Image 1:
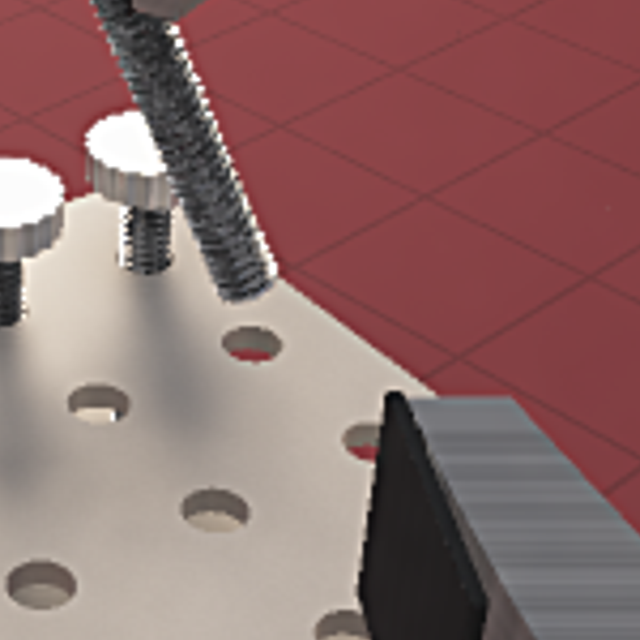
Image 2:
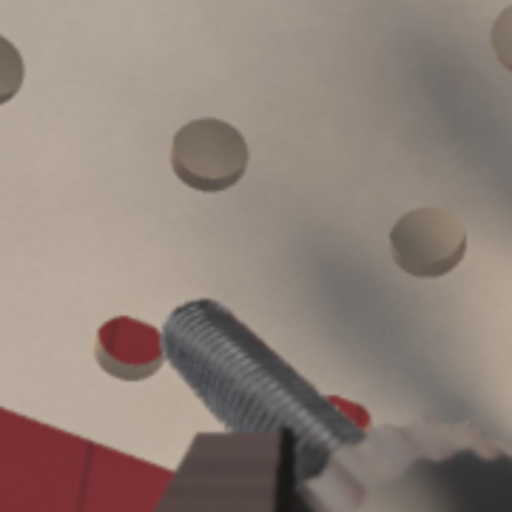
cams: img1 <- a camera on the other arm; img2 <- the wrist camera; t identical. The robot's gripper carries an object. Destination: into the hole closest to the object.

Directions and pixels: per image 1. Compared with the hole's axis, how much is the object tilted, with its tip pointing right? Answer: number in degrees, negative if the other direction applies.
25

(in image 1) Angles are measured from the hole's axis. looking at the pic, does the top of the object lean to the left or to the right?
left

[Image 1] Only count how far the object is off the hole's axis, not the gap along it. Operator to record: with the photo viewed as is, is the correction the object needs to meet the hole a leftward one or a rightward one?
Leftward

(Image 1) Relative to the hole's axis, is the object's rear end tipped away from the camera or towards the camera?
away

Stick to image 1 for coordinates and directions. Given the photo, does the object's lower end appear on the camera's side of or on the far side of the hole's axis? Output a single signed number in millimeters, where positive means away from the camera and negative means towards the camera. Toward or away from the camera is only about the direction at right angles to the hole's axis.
6.9
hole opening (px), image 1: (215, 510)
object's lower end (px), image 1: (249, 287)
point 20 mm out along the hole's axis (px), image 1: (226, 386)
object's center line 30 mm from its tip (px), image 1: (159, 75)
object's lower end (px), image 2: (197, 335)
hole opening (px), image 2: (208, 155)
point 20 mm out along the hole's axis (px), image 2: (189, 226)
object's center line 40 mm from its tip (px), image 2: (359, 500)
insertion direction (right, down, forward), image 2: [0.00, -0.52, 0.85]
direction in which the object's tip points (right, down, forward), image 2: [-0.39, -0.35, 0.85]
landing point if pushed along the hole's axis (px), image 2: (224, 212)
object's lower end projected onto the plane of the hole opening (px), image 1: (231, 477)

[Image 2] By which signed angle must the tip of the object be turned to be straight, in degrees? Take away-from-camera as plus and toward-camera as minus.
-15°

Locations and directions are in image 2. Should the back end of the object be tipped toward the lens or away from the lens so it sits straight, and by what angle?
Away from the lens, 15°
